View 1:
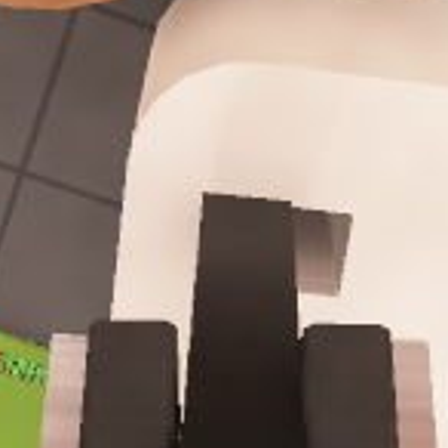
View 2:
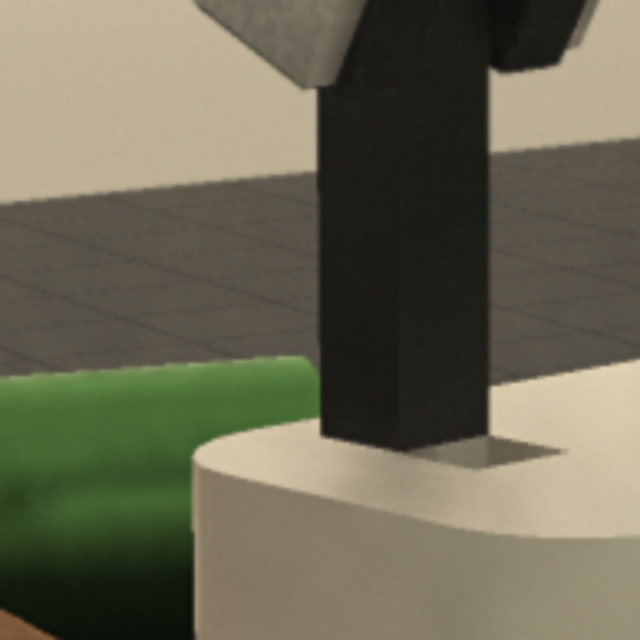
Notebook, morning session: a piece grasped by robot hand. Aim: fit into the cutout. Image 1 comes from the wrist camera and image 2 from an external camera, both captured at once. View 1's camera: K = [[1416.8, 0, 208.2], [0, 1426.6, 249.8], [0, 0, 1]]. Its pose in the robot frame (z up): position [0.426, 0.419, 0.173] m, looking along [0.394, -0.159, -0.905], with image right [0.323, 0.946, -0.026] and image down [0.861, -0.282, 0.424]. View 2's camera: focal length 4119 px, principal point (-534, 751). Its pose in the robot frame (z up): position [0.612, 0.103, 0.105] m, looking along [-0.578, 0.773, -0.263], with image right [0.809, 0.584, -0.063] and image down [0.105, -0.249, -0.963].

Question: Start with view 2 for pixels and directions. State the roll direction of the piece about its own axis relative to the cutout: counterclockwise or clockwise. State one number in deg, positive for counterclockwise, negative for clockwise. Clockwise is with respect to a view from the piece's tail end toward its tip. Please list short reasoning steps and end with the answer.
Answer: Across its tip, its midline runs from (359, 444) to (448, 427)
Matched to the cutout, that would run from (358, 444) to (449, 427)
So it's rolled about 1° counterclockwise
So: 1
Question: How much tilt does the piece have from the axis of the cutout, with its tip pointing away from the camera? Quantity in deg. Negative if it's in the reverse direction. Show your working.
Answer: If it were straight, the piece would be seen about 79° from end-on
It's seen about 78° from end-on
Its tail end leans 79 - 78 = 1° closer to the camera, so its tip points farther from the camera
So: 1
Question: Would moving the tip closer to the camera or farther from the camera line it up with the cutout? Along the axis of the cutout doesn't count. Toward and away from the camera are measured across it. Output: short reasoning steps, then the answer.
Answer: View 2: tip at (404, 435), cutout at (481, 452)
View 1: tip at (242, 237), cutout at (300, 250)
Let g be the gap along the axis, d the offset away from view 2's camera, and s the offset to the right in view 2
s ≈ -5.9 mm
In view 2 it looks 1.3 mm out along the axis: 0.98 g + 0.2 d = 1.3
In view 1 it looks -5.8 mm across the axis (right is positive): 0.81 d + 0.59 s = -5.8
Solving: g = 1.9 mm, d = -2.9 mm
So: Farther
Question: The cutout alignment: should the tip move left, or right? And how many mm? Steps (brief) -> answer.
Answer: Tip at (404, 435), cutout at (481, 452)
Gap along the axis ≈ 2.0 mm
Pushed straight in, it lands at (404, 461)
Its miss has a component of 77.3 px left
Scale that way ≈ 13.18 px/mm
Offset = 77.3 / 13.18 = 5.9 mm
So: Right, 5.9 mm
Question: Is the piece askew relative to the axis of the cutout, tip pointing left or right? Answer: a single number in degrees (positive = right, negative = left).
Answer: 0
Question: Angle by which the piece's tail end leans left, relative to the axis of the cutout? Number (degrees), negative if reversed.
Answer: 0
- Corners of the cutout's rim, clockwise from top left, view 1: (261, 202), (353, 214), (338, 297), (248, 286)
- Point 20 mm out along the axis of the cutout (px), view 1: (307, 343)
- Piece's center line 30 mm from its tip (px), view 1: (239, 386)
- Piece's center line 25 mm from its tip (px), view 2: (402, 113)
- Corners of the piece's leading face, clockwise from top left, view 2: (320, 436), (408, 419), (489, 434), (399, 452)
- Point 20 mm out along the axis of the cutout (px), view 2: (482, 196)
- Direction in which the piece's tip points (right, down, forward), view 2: [0.07, 0.96, 0.26]
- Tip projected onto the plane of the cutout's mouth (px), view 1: (242, 229)
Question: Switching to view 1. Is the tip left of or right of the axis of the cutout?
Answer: Left
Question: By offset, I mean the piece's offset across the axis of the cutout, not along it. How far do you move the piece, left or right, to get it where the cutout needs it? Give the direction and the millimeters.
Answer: 6.0 mm right
